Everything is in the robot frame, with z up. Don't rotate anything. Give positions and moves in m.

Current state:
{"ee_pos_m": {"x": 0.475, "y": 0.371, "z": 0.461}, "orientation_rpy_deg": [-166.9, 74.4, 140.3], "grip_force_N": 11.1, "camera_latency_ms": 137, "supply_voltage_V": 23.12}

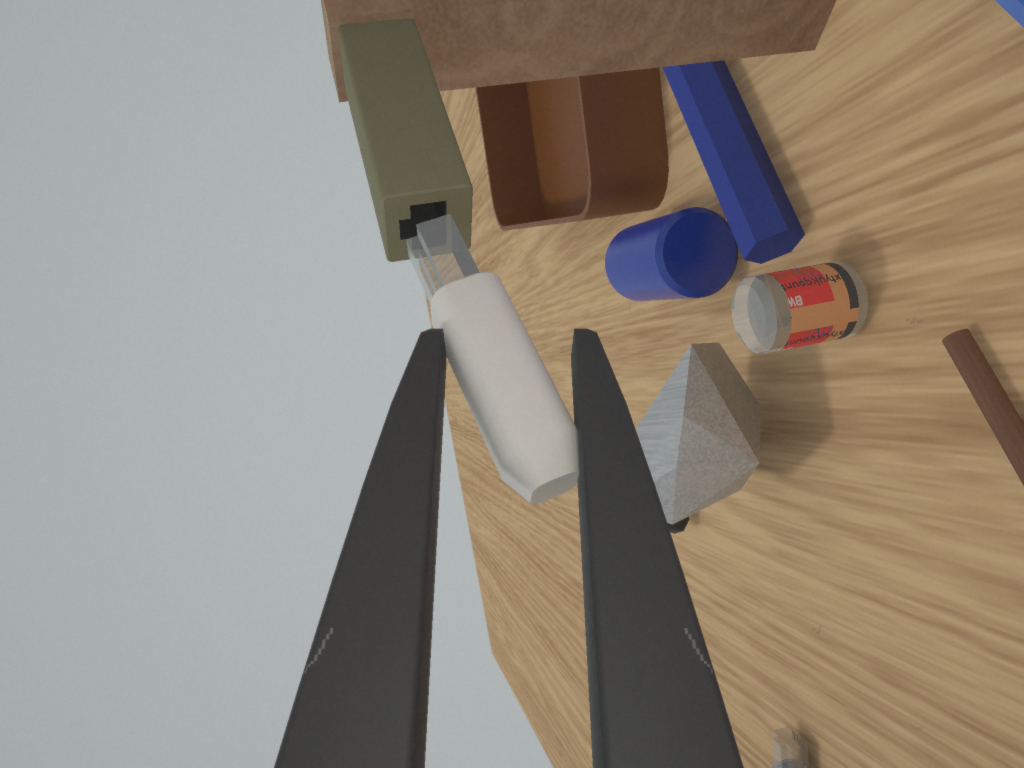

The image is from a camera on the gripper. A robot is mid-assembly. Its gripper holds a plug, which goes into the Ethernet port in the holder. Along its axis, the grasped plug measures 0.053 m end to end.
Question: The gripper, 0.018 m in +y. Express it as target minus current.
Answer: {"x": 0.000, "y": 0.018, "z": 0.000}
